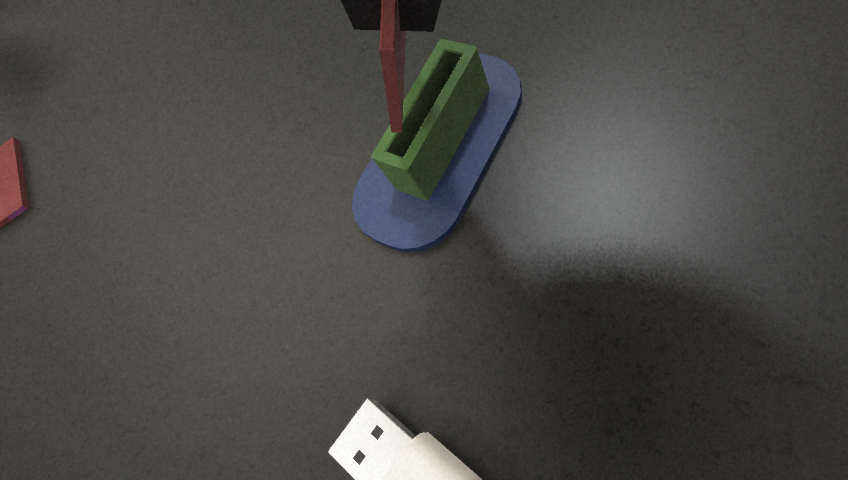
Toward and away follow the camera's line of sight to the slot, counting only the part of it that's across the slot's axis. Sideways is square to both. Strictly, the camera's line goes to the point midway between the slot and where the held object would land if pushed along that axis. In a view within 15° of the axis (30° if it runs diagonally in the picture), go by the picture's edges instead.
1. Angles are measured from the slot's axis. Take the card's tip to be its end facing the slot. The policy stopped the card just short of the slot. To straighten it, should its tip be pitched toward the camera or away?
Its tip should be pitched toward the camera.

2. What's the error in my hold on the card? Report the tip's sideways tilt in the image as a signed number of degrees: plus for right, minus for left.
-11°

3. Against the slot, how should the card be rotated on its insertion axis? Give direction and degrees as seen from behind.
Clockwise 26°

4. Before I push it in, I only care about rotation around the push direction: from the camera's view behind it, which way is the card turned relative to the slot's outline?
Counterclockwise

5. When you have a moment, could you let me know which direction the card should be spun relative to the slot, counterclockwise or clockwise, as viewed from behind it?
Clockwise

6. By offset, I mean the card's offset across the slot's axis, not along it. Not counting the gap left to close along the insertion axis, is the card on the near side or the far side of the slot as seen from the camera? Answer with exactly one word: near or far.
far

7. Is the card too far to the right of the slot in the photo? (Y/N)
N

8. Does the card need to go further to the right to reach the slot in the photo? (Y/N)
Y
